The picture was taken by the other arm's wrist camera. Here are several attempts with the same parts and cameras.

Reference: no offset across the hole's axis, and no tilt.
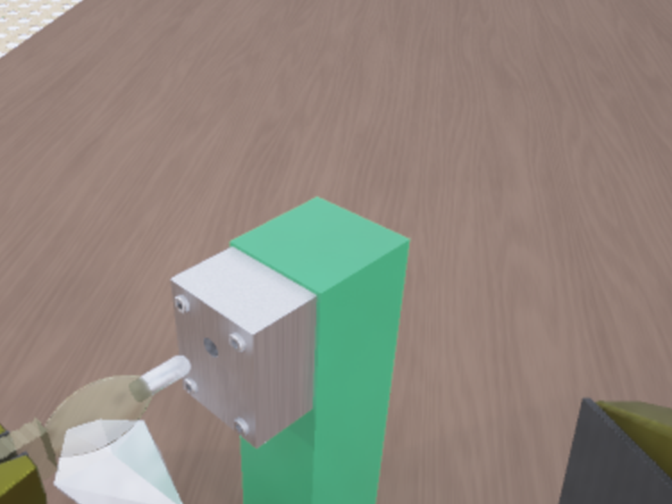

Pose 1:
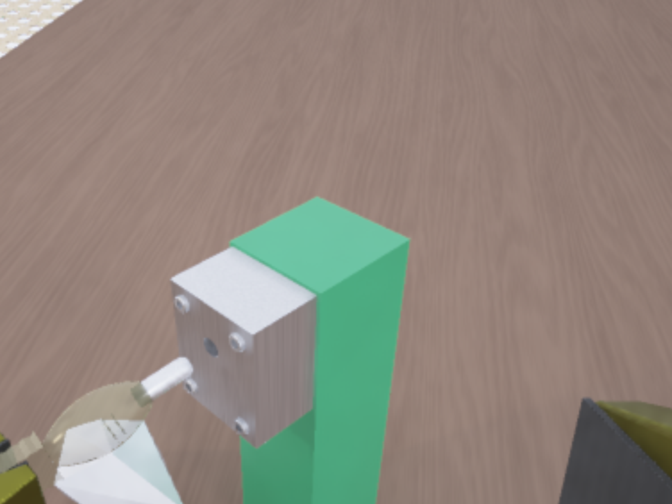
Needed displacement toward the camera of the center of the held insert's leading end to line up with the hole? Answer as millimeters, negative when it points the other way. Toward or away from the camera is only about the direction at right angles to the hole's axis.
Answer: -2
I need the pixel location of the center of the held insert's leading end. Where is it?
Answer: (188, 364)
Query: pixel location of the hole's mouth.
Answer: (210, 347)
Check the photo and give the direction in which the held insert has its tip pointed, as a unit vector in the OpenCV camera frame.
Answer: [0.81, -0.52, 0.29]

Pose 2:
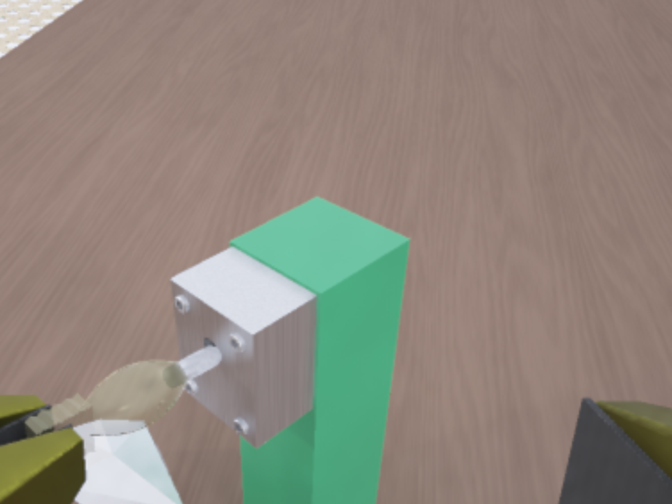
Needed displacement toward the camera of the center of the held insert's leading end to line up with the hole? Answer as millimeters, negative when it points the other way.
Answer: -2
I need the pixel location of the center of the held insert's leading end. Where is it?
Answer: (216, 353)
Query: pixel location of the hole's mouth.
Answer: (210, 347)
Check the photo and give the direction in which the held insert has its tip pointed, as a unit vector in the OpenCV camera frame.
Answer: [0.73, -0.35, 0.59]

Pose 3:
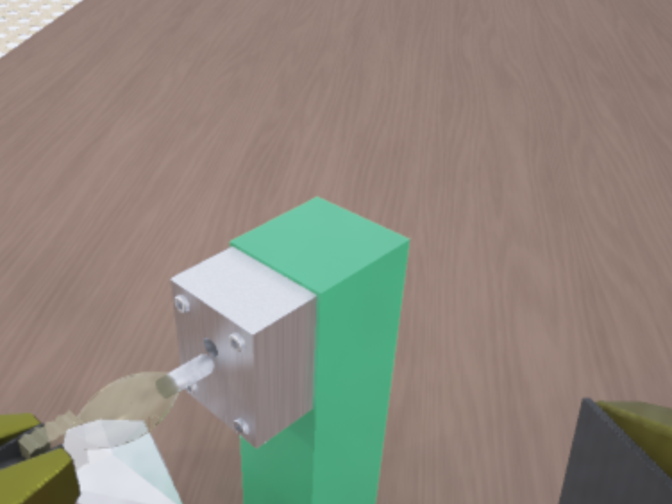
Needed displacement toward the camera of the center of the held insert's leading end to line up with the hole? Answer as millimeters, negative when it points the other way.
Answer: 3
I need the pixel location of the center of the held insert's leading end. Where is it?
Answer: (209, 362)
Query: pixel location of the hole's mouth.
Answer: (210, 347)
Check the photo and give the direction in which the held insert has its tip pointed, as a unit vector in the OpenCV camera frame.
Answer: [0.75, -0.40, 0.53]

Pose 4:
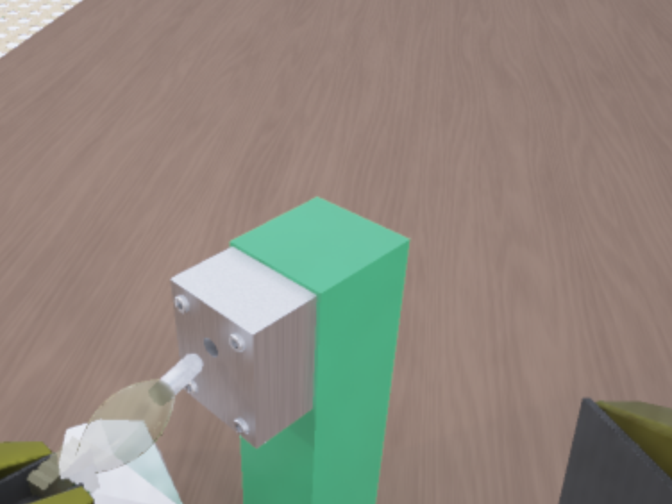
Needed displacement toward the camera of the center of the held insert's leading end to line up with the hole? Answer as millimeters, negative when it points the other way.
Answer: -1
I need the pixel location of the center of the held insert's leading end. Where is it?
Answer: (196, 360)
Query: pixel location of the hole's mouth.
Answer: (210, 347)
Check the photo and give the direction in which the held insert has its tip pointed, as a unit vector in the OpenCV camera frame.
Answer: [0.59, -0.52, 0.62]

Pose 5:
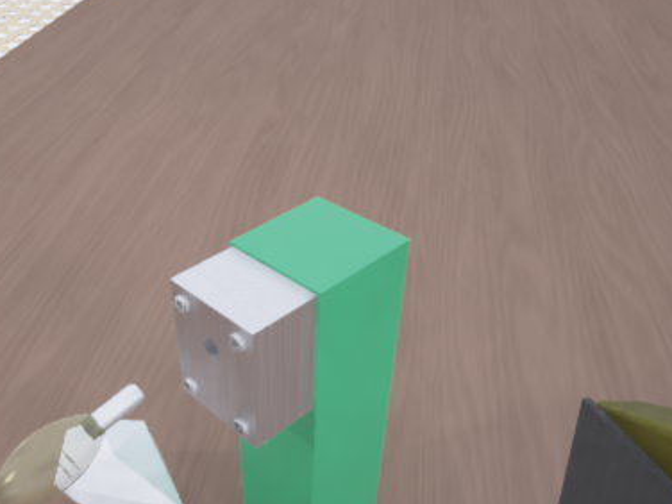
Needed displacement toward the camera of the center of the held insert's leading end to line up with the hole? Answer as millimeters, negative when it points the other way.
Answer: 0
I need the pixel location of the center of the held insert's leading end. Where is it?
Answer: (138, 391)
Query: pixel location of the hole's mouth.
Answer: (210, 347)
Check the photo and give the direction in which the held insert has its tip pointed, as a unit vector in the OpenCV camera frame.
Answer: [0.74, -0.57, 0.36]

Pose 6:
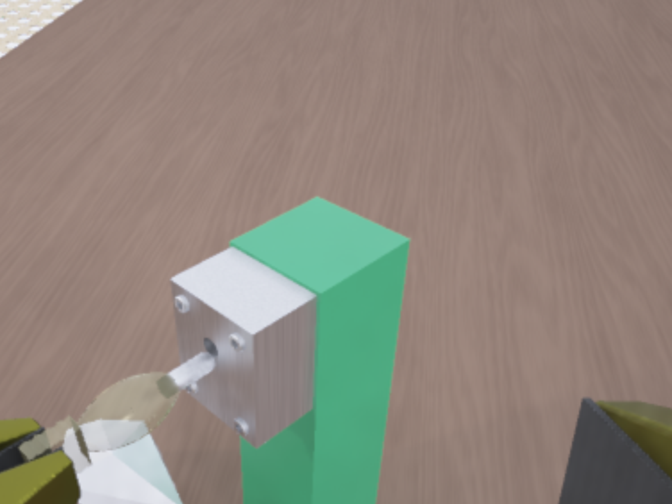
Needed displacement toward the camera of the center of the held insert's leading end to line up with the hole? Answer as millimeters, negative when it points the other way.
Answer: 3
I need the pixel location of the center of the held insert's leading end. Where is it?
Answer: (210, 359)
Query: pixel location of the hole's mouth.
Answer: (210, 347)
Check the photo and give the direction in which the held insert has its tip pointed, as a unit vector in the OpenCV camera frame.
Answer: [0.77, -0.45, 0.46]

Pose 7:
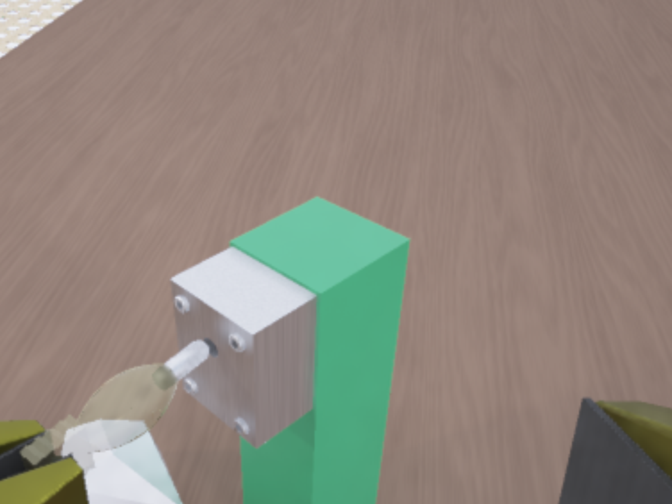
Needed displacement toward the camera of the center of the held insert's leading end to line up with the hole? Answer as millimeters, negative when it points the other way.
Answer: -3
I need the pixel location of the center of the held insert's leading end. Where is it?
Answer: (203, 347)
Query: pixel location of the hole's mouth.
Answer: (210, 347)
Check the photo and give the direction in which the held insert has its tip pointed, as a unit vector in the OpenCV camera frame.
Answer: [0.66, -0.49, 0.57]
